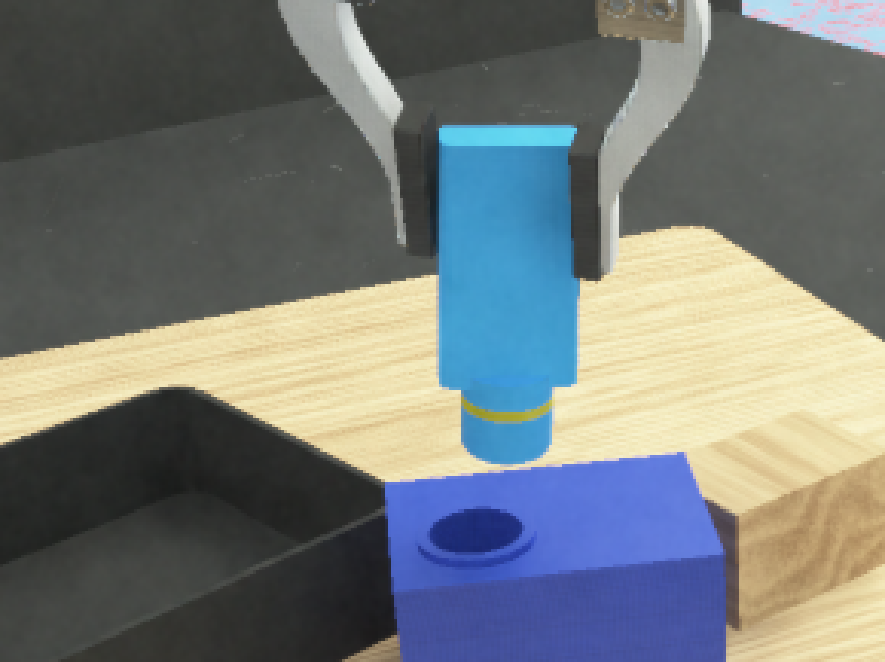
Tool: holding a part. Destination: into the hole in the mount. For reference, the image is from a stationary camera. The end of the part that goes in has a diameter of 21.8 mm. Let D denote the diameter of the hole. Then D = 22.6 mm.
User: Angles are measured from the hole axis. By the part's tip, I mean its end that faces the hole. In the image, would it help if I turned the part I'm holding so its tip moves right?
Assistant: Yes

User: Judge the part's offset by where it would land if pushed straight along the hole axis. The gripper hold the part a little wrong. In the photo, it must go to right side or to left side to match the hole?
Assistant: Left side

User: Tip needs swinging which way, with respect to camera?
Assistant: Toward the camera.

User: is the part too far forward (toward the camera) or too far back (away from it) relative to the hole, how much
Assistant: too far back, 5.4 mm

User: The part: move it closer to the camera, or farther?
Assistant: Closer

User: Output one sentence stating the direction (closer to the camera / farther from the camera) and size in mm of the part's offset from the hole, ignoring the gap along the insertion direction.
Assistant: The part is 5.4 mm farther from the camera.
